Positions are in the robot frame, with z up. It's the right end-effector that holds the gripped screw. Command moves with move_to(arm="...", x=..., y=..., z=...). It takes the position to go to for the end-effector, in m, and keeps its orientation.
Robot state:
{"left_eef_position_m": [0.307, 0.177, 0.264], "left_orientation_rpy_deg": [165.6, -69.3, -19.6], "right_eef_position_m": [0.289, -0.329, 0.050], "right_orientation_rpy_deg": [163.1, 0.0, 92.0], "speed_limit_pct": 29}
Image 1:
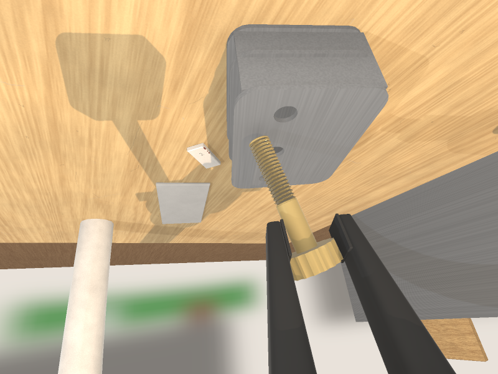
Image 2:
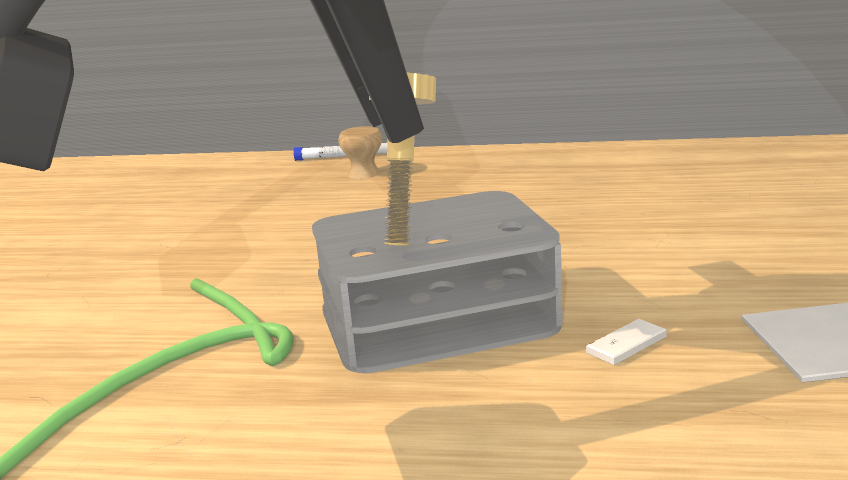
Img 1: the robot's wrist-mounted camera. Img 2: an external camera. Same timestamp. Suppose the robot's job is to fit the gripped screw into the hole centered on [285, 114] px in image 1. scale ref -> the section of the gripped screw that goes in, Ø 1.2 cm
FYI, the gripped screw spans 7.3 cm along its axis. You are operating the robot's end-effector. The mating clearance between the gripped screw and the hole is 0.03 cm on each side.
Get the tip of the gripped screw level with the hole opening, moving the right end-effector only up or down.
move_to(arm="right", x=0.289, y=-0.329, z=0.044)
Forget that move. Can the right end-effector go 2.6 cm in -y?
move_to(arm="right", x=0.289, y=-0.355, z=0.050)
